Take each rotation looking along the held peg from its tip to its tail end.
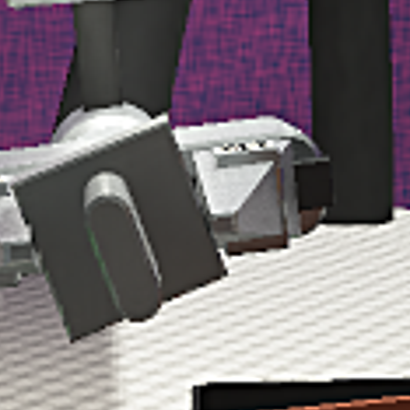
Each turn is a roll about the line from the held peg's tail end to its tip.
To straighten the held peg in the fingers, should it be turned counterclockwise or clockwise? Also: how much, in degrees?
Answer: clockwise, 15.2 degrees
